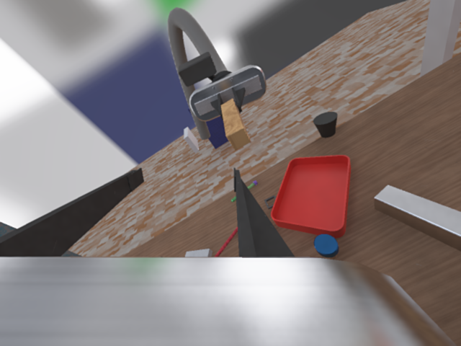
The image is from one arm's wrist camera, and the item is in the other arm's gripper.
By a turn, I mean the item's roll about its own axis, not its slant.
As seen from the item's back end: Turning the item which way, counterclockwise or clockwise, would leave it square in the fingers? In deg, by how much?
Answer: Counterclockwise, 7°
